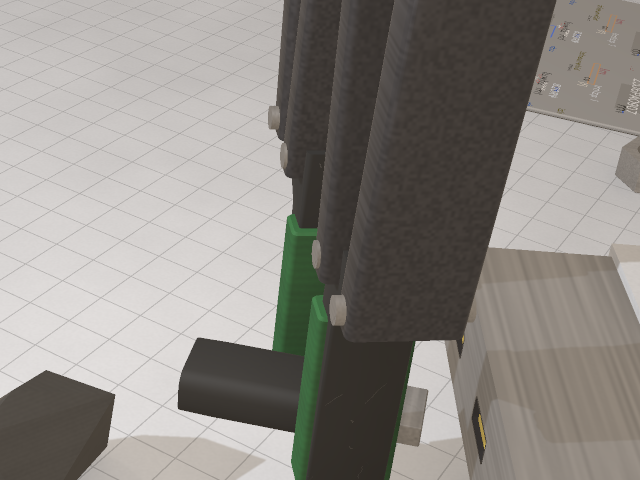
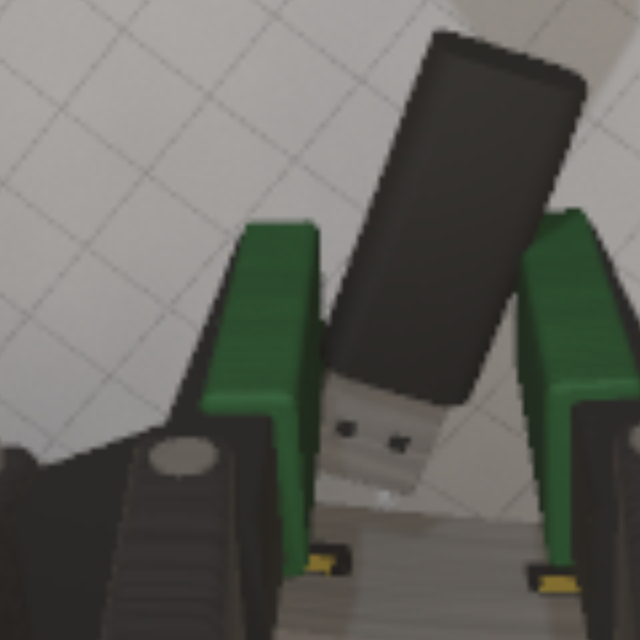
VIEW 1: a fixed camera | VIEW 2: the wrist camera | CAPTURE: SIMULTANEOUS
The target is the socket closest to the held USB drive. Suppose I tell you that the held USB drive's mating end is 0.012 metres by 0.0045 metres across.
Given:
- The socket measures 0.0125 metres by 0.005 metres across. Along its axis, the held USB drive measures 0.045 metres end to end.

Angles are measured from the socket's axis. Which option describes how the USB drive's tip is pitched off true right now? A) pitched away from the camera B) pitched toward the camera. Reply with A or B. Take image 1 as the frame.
B

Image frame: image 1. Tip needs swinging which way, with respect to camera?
Away from the camera.

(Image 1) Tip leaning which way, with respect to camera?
Toward the camera.

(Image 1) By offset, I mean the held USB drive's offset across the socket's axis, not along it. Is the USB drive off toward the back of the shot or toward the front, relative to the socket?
Toward the back

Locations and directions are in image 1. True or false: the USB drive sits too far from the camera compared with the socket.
True

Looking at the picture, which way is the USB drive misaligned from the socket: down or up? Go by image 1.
Up

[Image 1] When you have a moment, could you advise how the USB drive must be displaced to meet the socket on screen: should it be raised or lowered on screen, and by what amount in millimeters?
Lowered, 2 mm

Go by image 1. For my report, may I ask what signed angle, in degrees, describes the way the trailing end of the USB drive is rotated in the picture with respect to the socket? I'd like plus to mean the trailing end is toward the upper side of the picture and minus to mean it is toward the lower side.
+7°
